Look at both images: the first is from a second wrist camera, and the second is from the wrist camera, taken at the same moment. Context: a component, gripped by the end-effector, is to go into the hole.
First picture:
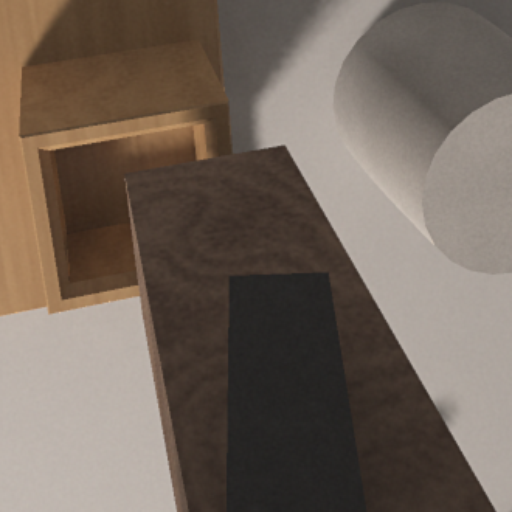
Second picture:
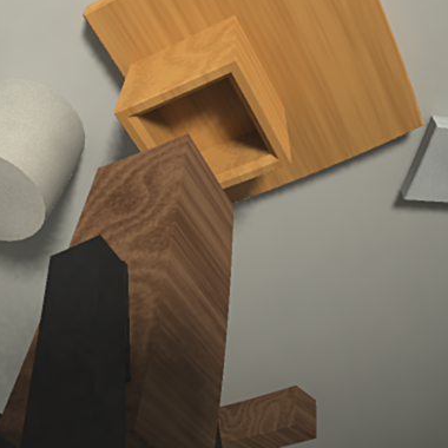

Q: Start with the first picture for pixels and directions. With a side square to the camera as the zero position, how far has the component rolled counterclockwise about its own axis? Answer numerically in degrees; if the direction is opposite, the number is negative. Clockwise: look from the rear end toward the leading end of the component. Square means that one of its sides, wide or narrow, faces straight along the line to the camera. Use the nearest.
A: -11
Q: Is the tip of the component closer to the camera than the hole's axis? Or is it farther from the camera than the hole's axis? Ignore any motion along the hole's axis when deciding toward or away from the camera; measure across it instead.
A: Closer
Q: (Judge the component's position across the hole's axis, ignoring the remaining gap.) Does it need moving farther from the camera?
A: Yes.
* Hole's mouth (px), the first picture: (137, 210)
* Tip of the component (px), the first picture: (212, 228)
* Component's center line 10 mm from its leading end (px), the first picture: (224, 264)
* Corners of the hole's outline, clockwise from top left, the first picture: (49, 155), (206, 128), (218, 260), (70, 290)
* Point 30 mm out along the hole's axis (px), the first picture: (159, 317)
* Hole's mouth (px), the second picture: (204, 139)
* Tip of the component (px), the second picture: (166, 188)
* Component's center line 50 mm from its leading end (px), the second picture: (137, 330)
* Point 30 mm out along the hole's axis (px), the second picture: (197, 208)
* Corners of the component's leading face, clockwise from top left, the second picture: (98, 167), (188, 133), (233, 206), (147, 234)
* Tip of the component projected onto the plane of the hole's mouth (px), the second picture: (171, 159)
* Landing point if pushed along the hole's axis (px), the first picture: (198, 187)
